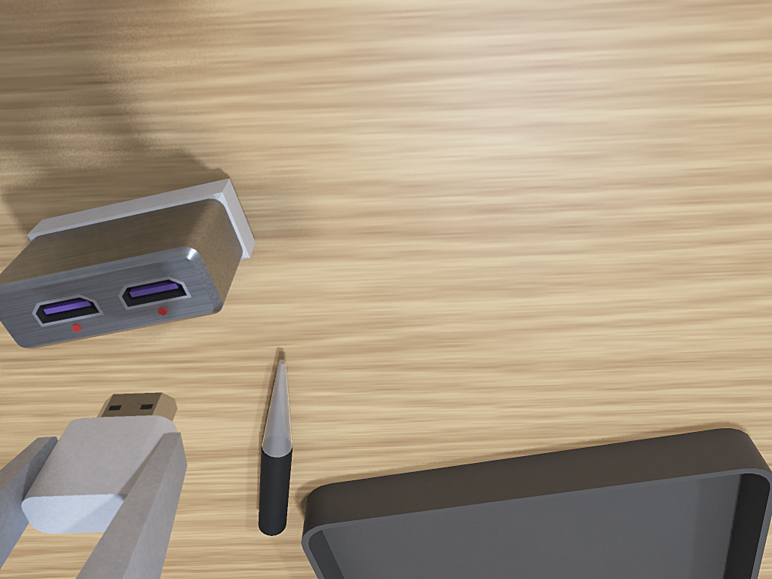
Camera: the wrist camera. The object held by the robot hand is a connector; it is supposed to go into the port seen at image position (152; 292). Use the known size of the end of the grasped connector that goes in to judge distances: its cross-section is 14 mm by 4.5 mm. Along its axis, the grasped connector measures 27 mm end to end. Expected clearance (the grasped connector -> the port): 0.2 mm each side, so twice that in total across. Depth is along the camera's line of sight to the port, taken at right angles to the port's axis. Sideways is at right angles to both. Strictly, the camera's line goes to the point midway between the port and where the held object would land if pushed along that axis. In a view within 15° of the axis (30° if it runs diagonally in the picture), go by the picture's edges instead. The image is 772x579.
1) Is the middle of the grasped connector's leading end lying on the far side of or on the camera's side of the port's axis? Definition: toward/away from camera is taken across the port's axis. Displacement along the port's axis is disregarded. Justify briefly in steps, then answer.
Tip at (140, 400), port at (152, 292)
Gap along the axis ≈ 23.0 mm
Pushed straight in, it lands at (174, 330)
Its miss has a component of 25.9 px away from the camera
Scale that way ≈ 3.37 px/mm
Offset = 25.9 / 3.37 = 7.7 mm
=> far side
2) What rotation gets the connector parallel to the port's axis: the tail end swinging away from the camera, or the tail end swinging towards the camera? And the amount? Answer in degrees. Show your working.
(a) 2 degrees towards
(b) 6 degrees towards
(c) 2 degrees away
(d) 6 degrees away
Tip at (140, 400)
20 mm back along its center line: (103, 480)
If it were straight, that would be at (102, 482)
The difference has a component of 2.5 px towards the camera
At about 3.59 px/mm, that's 2.5 / 3.59 = 0.7 mm
Its tail end leans asin(0.7 / 20) = 2° that way, so its tip points away from the camera
=> c
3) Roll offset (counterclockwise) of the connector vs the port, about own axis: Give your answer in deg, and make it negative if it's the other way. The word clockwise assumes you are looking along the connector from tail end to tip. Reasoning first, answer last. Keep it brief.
Across its tip, its midline runs from (106, 401) to (175, 399)
Matched to the port, that would run from (108, 406) to (173, 394)
So it's rolled about 11° clockwise
=> -11
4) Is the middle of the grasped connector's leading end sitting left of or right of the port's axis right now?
right
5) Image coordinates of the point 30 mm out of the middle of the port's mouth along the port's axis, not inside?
(100, 385)
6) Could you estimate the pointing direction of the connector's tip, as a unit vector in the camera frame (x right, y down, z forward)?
[-0.01, -0.54, 0.84]
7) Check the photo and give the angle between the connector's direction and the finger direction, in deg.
9 degrees
